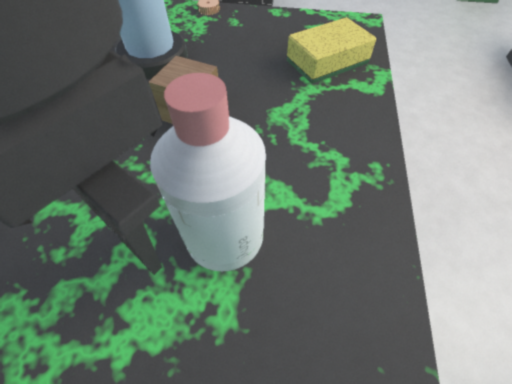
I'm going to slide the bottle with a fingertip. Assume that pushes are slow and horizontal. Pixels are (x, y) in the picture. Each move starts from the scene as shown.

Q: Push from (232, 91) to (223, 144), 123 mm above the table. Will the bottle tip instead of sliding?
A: Yes

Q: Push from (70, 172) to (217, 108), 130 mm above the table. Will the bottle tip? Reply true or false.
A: true
